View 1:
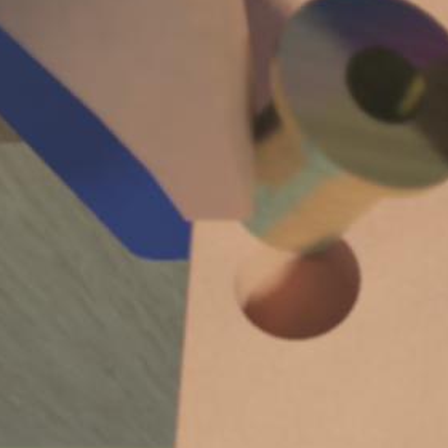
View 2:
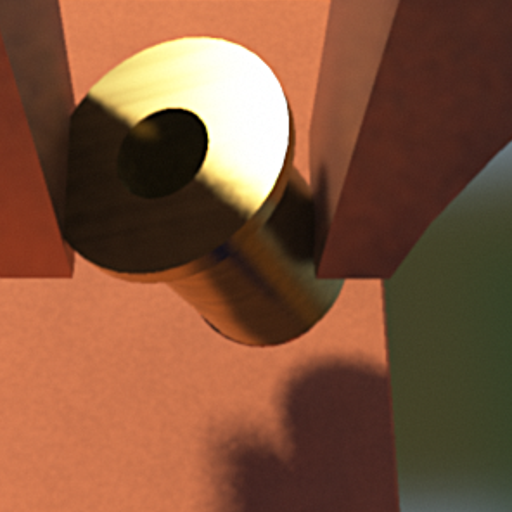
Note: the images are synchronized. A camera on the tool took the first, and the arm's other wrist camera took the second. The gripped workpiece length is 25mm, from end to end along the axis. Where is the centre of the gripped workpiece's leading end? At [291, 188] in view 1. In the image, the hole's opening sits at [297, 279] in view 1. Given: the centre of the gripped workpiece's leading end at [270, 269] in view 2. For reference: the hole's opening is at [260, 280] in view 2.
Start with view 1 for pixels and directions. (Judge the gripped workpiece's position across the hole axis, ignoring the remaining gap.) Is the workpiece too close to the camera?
No.
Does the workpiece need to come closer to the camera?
Yes.
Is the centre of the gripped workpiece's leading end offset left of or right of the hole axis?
right
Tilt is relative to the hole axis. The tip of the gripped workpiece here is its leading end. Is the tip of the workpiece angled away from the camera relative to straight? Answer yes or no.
yes
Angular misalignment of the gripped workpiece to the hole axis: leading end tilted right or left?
left
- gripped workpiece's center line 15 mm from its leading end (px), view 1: [342, 132]
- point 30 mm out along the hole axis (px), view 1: [281, 175]
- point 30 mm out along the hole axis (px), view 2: [279, 147]
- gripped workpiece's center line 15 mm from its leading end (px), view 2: [212, 206]
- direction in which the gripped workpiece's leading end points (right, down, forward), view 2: [0.42, 0.37, 0.83]
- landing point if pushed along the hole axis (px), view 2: [262, 325]
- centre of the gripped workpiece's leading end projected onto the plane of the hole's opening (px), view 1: [298, 239]
